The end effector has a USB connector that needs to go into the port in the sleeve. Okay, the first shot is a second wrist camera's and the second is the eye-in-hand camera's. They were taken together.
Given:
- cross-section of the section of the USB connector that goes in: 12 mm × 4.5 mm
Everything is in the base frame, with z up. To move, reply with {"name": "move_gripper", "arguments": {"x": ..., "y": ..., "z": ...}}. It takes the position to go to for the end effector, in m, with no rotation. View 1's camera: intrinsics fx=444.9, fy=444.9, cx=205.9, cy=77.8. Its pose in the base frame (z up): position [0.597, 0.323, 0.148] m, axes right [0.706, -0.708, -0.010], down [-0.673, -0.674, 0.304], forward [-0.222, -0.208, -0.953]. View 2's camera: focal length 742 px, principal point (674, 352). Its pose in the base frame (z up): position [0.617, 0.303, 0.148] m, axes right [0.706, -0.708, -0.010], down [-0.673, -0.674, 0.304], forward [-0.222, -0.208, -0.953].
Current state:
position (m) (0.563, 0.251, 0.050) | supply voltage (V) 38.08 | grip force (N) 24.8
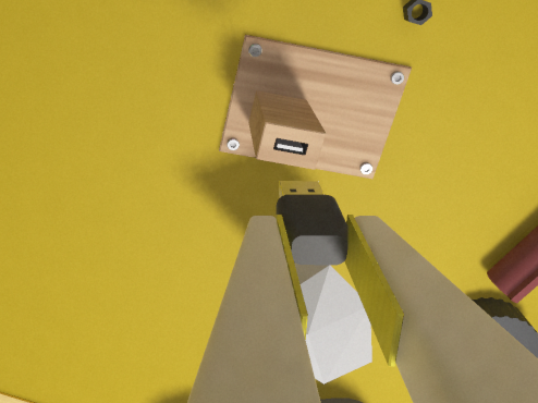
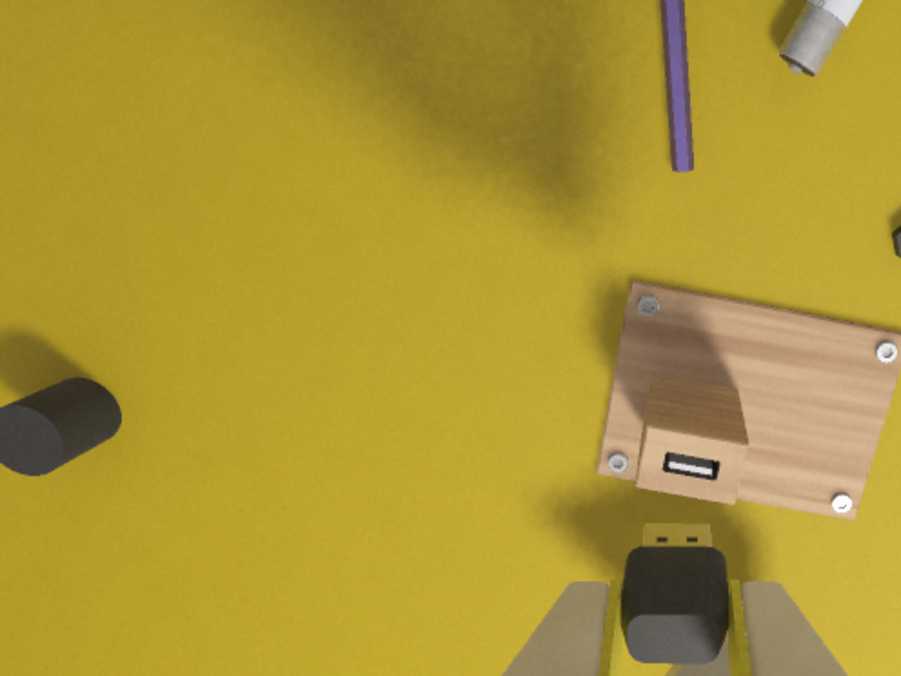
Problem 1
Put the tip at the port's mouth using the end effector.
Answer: {"name": "move_gripper", "arguments": {"x": 0.564, "y": 0.248, "z": 0.020}}

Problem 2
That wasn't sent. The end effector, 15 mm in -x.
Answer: {"name": "move_gripper", "arguments": {"x": 0.548, "y": 0.251, "z": 0.050}}
